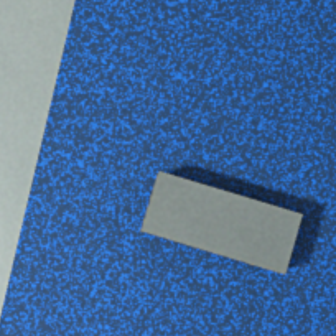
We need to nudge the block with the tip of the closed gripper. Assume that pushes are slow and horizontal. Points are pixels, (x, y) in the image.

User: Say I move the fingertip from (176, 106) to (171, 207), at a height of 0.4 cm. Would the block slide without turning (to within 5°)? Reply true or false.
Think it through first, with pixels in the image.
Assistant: In the image, it goes mostly down.
The center of mass is at (218, 223).
The push's line passes left of the center of mass.
Pushing down, left of the center of mass, turns it counterclockwise.
Answer: false
